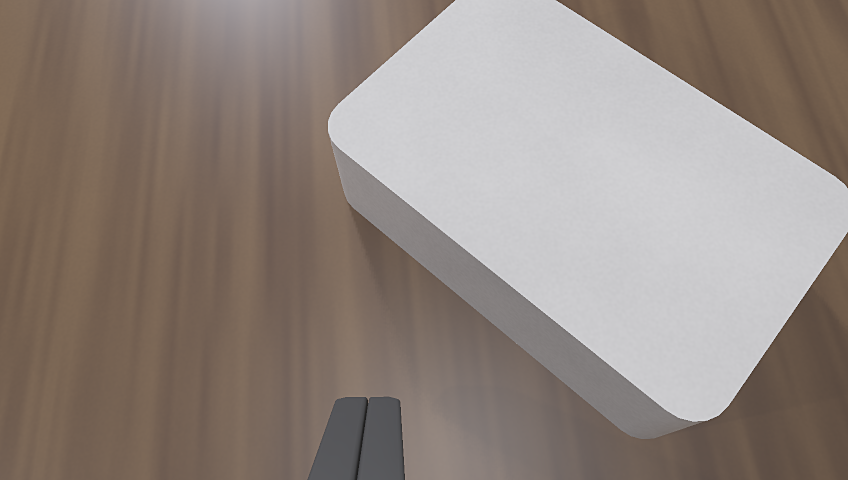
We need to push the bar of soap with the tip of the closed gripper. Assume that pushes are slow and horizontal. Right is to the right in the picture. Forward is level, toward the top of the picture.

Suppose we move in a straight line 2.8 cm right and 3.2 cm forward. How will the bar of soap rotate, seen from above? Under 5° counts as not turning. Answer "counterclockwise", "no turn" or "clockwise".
no turn

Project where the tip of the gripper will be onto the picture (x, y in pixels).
(525, 234)

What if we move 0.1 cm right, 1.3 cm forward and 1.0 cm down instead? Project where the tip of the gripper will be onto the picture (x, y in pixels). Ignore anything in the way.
(379, 342)

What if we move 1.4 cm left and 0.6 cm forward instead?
(290, 368)
